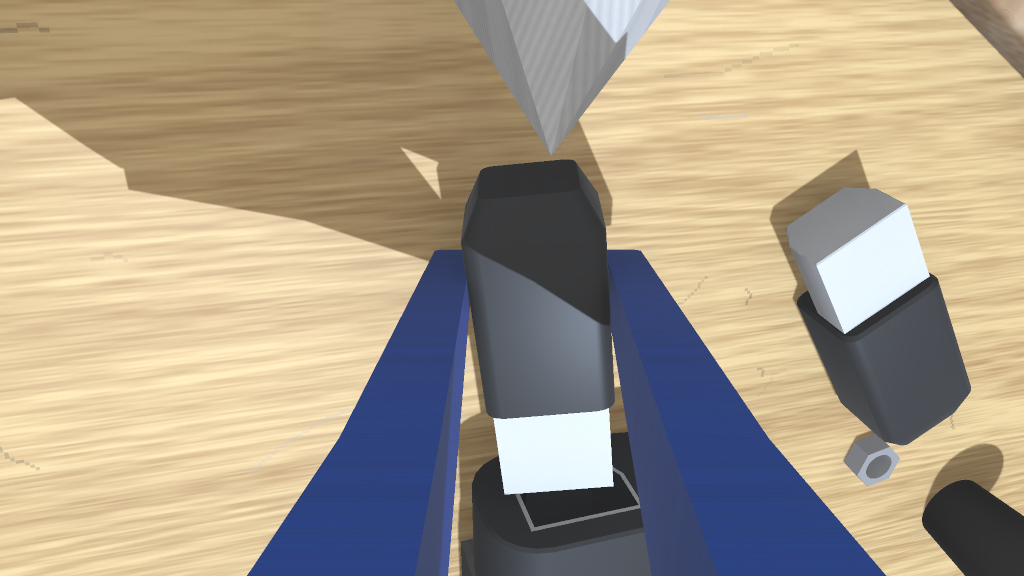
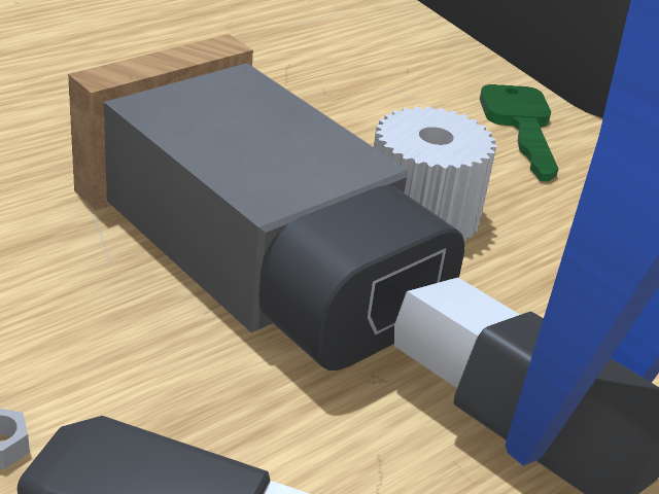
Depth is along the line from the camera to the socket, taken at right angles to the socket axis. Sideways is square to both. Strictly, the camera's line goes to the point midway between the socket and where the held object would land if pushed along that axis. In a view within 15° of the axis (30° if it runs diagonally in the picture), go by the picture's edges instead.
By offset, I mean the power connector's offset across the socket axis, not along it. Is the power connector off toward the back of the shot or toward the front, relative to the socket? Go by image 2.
Toward the back
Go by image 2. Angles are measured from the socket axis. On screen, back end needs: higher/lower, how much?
Lower, 4.6°
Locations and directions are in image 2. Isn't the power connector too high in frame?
No
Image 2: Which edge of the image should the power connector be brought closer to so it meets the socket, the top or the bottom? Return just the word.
top
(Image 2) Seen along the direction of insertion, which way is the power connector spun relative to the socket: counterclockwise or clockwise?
It's spun clockwise.
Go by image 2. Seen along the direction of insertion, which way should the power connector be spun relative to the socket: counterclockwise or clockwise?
It should be spun counterclockwise.
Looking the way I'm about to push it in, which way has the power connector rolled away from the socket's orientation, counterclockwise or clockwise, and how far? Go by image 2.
Clockwise, 16.7°.
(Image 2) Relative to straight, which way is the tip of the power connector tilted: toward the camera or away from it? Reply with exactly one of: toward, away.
toward
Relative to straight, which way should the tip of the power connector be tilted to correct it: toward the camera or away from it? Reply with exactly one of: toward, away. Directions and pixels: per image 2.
away
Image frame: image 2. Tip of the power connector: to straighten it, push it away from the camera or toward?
Away
